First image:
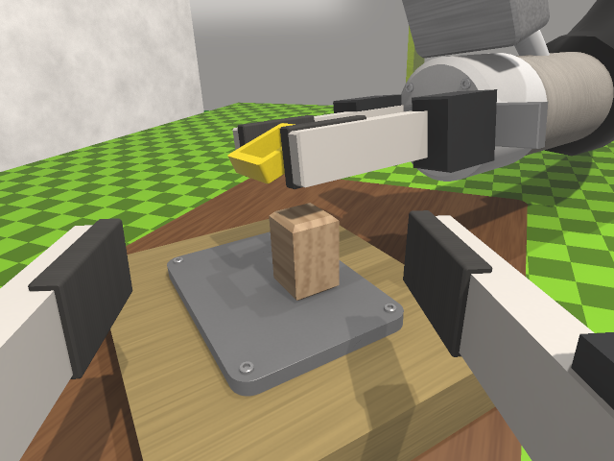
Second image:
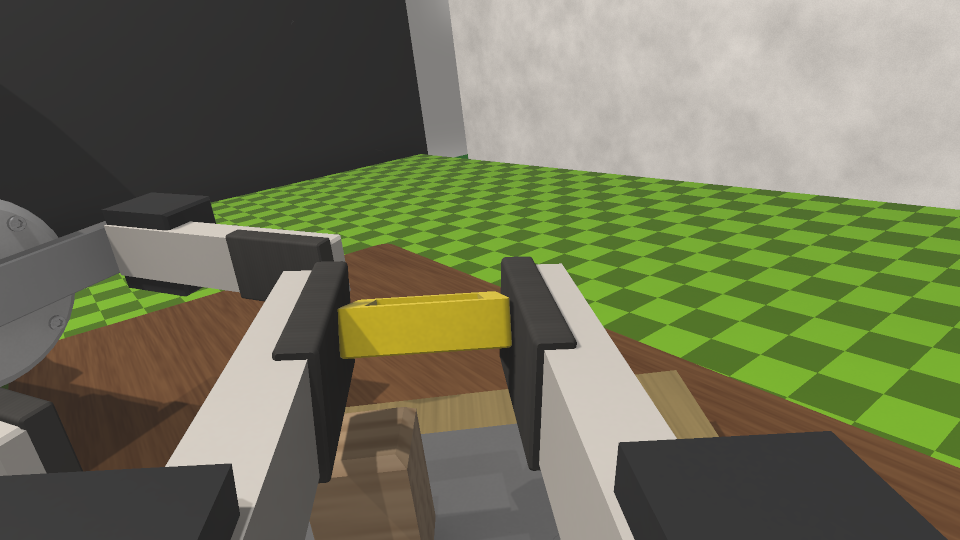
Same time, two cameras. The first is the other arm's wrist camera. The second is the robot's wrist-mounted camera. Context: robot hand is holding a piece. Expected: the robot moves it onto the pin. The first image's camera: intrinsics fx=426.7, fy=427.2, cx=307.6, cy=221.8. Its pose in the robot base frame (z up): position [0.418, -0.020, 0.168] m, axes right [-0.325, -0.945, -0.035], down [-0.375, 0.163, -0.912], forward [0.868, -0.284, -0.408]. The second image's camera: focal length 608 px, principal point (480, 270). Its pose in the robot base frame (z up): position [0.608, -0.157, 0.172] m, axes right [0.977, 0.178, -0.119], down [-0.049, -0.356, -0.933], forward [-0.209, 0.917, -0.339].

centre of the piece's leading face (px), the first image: (279, 160)
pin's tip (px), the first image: (302, 213)
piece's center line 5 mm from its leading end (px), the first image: (274, 148)
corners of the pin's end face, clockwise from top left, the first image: (275, 211), (310, 202), (331, 215), (294, 225)
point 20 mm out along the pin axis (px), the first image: (300, 161)
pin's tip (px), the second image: (360, 433)
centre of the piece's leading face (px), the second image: (428, 342)
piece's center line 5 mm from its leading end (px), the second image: (426, 315)
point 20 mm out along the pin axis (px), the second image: (339, 340)
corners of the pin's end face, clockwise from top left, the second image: (329, 415), (404, 406), (395, 454), (310, 463)
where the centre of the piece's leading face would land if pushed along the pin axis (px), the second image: (441, 421)
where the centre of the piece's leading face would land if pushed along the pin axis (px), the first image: (281, 201)
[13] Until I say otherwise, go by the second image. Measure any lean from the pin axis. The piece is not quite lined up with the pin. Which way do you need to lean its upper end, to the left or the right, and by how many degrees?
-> To the left, 7.3°
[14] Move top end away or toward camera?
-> toward
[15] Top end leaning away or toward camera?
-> away
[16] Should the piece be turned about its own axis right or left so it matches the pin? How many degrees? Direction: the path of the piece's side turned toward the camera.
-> 4.5 deg left
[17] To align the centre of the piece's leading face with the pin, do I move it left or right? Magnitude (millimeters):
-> 16 mm left
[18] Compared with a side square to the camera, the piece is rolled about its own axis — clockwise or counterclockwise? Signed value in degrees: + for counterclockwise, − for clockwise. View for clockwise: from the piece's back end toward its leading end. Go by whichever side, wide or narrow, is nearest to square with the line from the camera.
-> -1.7
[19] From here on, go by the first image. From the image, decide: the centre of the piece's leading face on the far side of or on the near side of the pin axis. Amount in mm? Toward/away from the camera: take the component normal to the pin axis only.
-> 14 mm to the far side
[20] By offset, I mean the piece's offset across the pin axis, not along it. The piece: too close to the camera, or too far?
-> Too far
